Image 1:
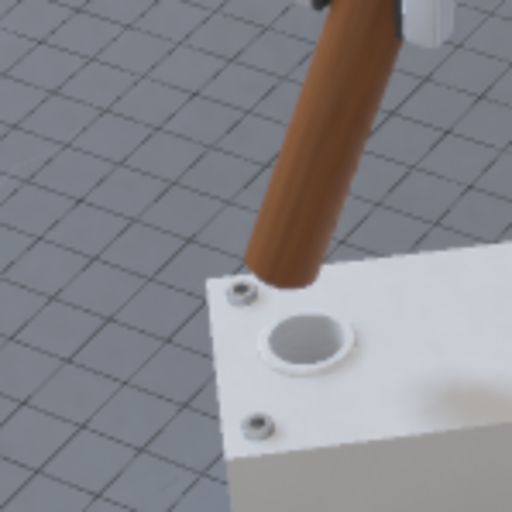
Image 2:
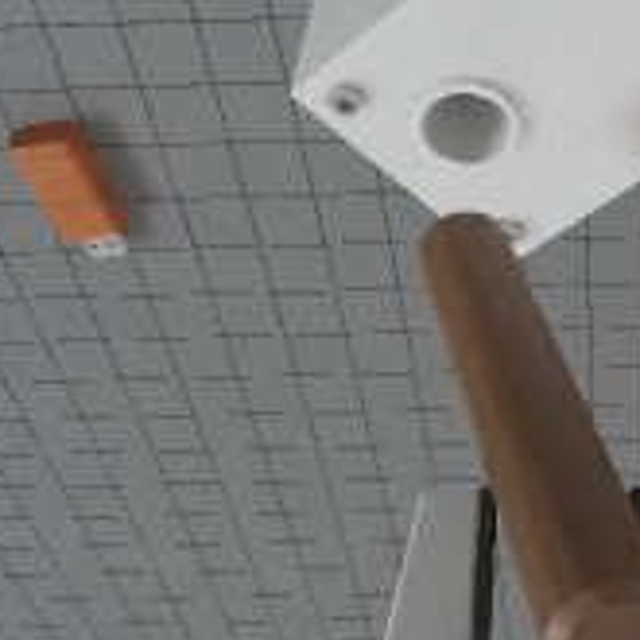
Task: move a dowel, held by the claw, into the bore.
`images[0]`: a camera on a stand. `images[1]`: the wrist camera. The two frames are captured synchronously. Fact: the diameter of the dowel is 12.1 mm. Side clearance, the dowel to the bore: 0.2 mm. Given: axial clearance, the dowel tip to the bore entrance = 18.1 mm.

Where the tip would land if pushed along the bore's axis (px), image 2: (469, 160)

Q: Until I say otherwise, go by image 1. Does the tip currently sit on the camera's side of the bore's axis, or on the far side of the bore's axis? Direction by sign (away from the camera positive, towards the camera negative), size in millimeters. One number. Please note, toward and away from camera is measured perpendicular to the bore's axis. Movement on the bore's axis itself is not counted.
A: -4

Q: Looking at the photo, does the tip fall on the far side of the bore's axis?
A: No
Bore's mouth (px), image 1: (306, 338)
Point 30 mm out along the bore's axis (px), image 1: (293, 192)
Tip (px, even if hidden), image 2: (462, 247)

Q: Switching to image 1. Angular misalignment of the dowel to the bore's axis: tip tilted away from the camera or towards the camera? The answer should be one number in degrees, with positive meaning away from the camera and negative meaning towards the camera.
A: -3

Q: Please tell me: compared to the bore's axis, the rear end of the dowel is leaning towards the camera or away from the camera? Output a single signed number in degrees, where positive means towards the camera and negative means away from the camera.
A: -3
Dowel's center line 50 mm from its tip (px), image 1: (372, 7)
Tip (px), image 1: (279, 271)
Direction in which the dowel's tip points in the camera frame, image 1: [-0.32, 0.83, 0.46]
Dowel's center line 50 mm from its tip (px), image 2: (552, 480)

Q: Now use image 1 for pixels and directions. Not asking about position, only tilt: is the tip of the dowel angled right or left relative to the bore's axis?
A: Left

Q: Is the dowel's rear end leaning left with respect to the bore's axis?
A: No
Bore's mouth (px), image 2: (466, 129)
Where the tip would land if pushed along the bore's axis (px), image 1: (287, 359)
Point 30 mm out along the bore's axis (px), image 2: (452, 281)
